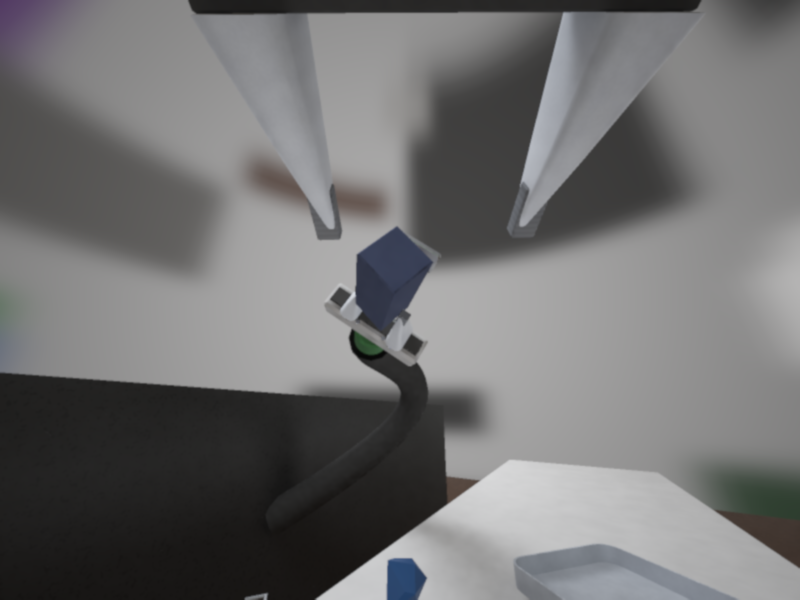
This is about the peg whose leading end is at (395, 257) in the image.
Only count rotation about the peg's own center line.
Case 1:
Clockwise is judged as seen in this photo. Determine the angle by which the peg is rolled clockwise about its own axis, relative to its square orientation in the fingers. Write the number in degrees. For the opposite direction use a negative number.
15
